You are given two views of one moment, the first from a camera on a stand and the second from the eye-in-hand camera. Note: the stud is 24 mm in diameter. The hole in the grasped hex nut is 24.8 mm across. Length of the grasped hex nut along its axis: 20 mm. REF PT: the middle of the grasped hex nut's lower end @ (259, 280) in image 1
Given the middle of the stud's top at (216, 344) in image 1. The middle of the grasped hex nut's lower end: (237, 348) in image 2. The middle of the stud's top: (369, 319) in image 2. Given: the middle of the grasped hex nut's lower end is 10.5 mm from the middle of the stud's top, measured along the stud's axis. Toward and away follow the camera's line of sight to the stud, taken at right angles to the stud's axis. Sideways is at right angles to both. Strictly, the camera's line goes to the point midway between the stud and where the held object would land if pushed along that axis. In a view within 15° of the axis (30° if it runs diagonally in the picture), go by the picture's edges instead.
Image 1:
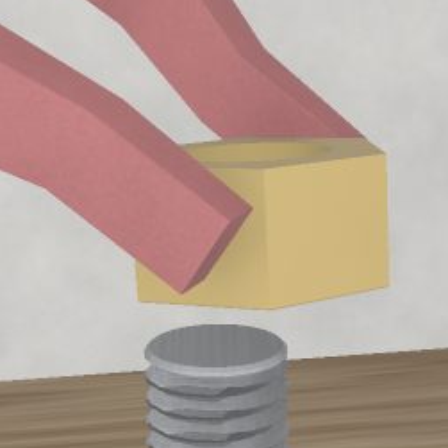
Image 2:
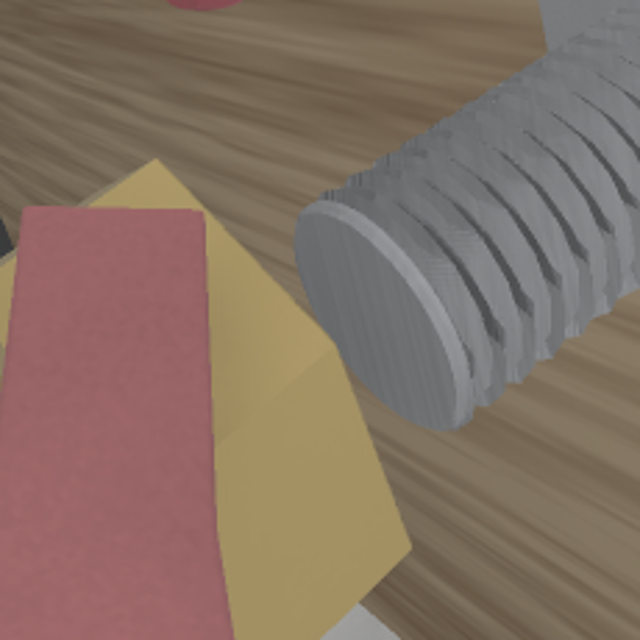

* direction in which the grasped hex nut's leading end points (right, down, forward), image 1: [0.04, 0.96, 0.27]
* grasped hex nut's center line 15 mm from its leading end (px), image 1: (255, 186)
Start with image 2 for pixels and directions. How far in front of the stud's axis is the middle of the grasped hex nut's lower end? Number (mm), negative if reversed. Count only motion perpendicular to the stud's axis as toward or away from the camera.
-6
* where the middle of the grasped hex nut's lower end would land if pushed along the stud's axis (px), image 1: (260, 342)
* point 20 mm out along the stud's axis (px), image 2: (195, 440)
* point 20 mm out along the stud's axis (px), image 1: (214, 223)
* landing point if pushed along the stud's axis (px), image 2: (322, 291)
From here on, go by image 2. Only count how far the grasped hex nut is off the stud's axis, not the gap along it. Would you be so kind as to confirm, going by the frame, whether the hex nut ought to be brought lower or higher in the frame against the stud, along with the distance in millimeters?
Lower, 4 mm
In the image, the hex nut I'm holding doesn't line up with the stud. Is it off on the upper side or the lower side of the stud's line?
upper
